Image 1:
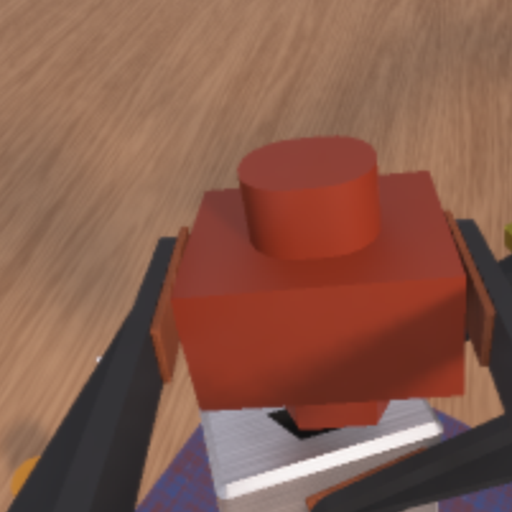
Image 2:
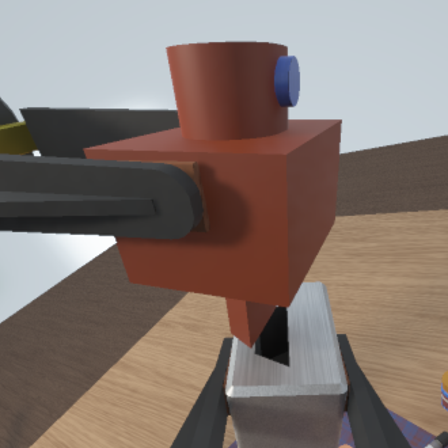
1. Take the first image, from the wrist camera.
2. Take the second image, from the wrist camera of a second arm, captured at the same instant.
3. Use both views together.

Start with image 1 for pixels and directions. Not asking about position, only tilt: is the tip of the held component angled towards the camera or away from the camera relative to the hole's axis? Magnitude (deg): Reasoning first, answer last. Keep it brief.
If it were straight, the held component would be seen about 42° from end-on
It's seen about 41° from end-on
Its rear end leans 42 - 41 = 1° towards the camera, so its tip points away from the camera
=> away, 1°
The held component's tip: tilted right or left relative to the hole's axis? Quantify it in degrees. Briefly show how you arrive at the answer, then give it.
Tip at (338, 413)
50 mm back along its center line: (319, 264)
If it were straight, that would be at (330, 262)
The difference has a component of 11.0 px left
At about 4.27 px/mm, that's 11.0 / 4.27 = 2.6 mm
Its rear end leans asin(2.6 / 50) = 3° that way, so its tip points right
=> right, 3°
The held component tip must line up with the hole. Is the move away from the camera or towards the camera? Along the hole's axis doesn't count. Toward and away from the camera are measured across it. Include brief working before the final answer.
Image 1: tip at (338, 413), hole at (332, 412)
Image 2: tip at (255, 320), hole at (272, 332)
Let g be the gap along the axis, d the offset away from image 1's camera, and s the offset to the right in image 1
s ≈ 1.6 mm
In image 1 it looks -0.4 mm out along the axis: 0.67 g + 0.74 d = -0.4
In image 2 it looks 4.7 mm out along the axis: 0.75 g - 0.23 d - 0.62 s = 4.7
Solving: g = 5.8 mm, d = -5.8 mm
=> away
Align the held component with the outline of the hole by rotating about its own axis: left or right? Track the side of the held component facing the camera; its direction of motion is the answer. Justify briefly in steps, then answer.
Across its tip, its midline runs from (284, 416) to (392, 410)
Matched to the hole, that would run from (286, 430) to (387, 397)
So it's rolled about 19° left
=> right
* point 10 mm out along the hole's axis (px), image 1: (330, 387)
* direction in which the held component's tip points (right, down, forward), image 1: [0.12, 0.87, 0.48]
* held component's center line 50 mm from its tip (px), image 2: (241, 175)
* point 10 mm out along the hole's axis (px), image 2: (270, 311)
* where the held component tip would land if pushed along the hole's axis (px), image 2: (256, 332)
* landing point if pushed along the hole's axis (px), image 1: (338, 428)
